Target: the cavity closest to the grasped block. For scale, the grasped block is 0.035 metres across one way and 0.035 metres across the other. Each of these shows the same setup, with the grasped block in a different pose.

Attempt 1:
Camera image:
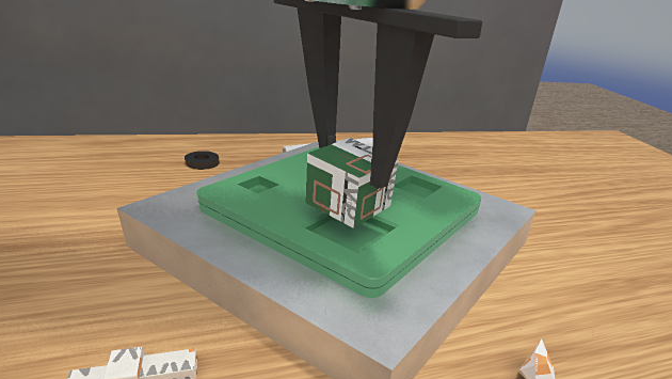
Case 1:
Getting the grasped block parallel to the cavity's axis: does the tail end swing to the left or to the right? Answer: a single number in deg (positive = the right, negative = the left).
-2.3
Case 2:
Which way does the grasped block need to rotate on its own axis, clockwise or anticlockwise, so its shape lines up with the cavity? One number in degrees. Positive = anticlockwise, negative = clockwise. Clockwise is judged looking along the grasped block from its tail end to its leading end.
1.2
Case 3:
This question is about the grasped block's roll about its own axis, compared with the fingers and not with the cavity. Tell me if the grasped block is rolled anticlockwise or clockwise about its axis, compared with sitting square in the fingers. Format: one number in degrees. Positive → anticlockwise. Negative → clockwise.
14.3
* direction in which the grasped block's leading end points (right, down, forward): [-0.15, 0.78, 0.60]

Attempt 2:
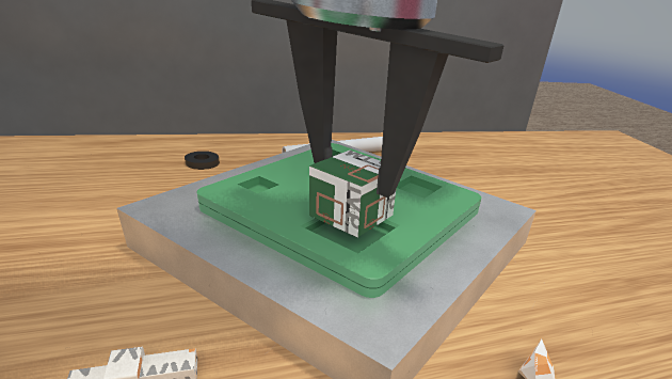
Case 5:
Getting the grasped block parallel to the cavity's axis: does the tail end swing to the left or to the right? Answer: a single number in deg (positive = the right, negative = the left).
0.0
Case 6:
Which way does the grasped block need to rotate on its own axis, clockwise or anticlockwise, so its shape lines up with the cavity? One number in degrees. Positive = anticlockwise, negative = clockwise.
0.0
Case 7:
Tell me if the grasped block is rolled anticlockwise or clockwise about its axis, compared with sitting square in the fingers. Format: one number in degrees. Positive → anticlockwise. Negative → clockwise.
0.0
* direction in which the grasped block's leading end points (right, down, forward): [-0.10, 0.82, 0.56]

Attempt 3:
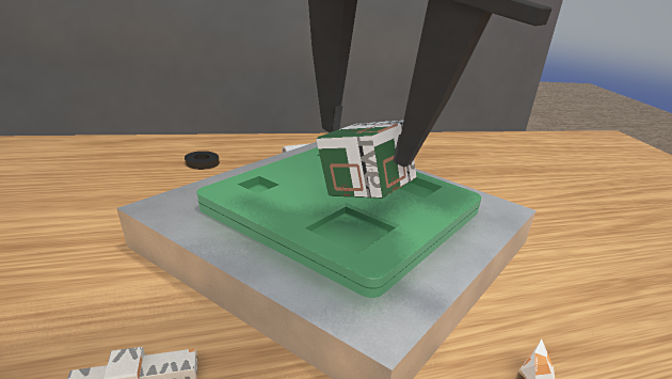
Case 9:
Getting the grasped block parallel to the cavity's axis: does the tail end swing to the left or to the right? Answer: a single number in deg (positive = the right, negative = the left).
14.3
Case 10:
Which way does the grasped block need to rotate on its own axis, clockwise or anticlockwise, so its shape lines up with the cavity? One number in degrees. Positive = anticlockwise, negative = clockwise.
-1.4
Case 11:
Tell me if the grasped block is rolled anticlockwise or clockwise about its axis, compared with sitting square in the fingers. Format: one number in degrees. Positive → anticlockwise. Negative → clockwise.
0.0
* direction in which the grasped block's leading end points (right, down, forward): [0.15, 0.89, 0.42]

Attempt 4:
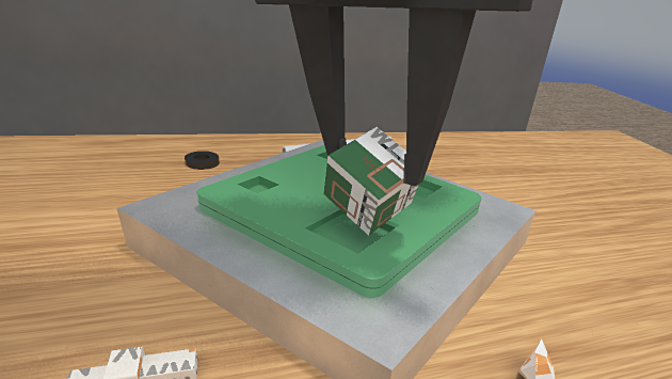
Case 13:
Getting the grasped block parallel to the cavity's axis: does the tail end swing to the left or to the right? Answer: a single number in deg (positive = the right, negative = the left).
-5.5
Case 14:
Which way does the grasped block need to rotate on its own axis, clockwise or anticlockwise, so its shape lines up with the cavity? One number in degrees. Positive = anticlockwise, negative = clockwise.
5.6
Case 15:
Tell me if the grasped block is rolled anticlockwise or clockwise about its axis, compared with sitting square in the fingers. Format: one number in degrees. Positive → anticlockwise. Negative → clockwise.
-10.3
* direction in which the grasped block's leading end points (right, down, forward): [-0.20, 0.51, 0.84]

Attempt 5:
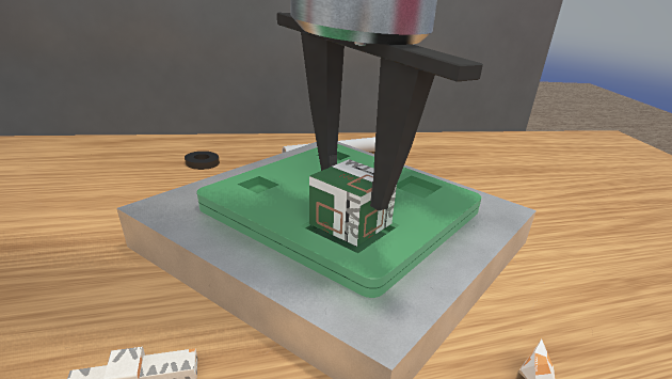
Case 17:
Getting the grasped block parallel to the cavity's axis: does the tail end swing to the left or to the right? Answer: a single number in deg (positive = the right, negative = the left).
0.0
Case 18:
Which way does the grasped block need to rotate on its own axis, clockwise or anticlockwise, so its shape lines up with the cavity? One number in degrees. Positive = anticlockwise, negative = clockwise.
0.0
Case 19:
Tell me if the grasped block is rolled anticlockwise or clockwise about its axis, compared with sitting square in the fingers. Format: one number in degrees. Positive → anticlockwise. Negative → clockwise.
14.8
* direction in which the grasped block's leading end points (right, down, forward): [-0.10, 0.82, 0.56]

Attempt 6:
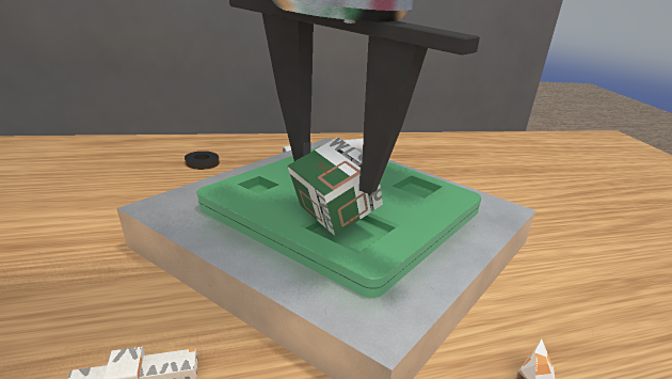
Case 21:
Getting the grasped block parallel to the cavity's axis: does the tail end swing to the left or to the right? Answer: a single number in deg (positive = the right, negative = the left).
11.7
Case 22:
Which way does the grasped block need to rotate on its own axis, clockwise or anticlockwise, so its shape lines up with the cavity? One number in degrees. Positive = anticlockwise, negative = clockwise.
15.0
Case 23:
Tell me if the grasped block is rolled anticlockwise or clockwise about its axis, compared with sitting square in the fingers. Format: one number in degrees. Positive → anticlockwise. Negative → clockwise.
-15.0
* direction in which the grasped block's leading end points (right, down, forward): [0.09, 0.63, 0.77]

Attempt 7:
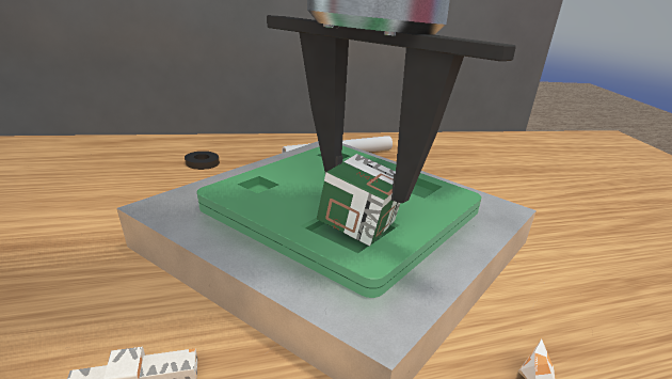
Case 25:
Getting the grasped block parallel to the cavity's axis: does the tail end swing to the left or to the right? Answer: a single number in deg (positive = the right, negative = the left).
-9.4
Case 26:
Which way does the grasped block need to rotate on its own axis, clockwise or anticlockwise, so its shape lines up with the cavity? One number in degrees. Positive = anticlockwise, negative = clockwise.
-10.0
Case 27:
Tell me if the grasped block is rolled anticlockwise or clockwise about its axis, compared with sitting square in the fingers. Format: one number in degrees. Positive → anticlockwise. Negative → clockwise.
10.2
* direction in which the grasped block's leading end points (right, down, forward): [-0.27, 0.76, 0.59]

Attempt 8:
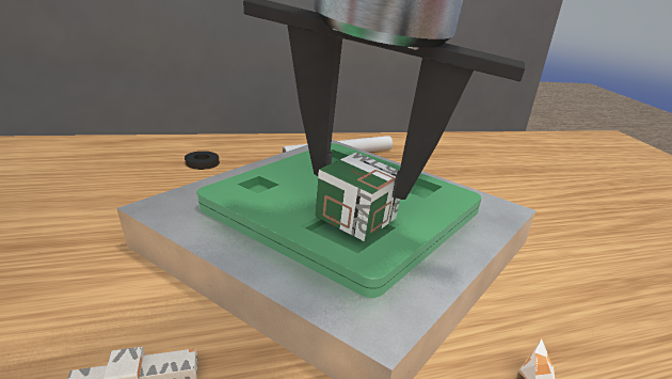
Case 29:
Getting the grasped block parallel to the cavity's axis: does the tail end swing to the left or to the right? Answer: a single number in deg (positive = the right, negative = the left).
-3.8
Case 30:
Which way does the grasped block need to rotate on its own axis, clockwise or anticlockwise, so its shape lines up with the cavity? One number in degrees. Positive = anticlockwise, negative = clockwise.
-2.3
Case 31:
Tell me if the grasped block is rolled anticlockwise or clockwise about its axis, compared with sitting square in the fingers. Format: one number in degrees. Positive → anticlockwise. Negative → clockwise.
-17.9
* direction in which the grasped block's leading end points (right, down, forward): [-0.17, 0.78, 0.60]
